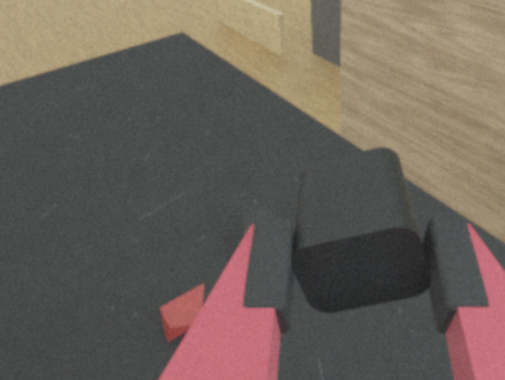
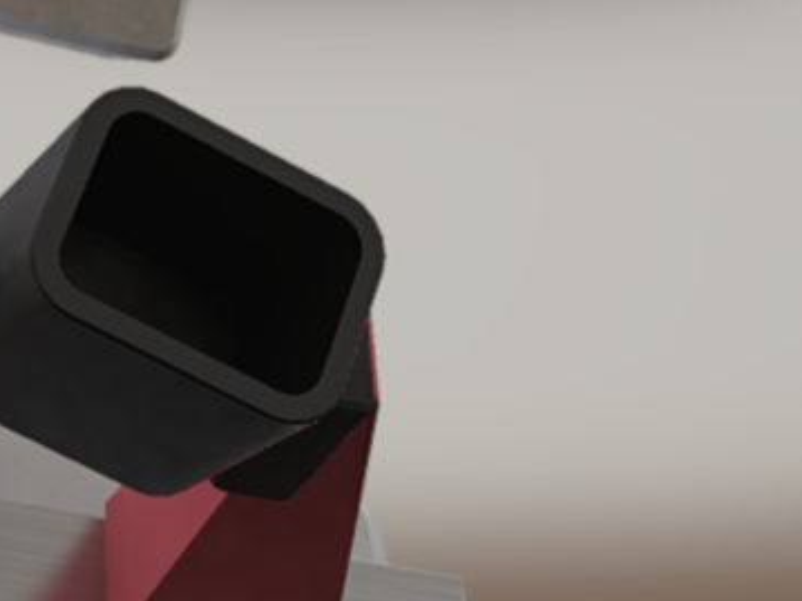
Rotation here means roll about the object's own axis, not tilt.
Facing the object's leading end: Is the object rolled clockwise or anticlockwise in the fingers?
clockwise
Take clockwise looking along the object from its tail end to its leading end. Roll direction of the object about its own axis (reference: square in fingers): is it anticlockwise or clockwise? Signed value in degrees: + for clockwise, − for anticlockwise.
-16
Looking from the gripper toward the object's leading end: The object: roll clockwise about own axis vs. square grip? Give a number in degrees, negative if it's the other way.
-16
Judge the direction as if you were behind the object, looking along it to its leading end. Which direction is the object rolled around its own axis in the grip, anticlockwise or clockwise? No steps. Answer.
anticlockwise
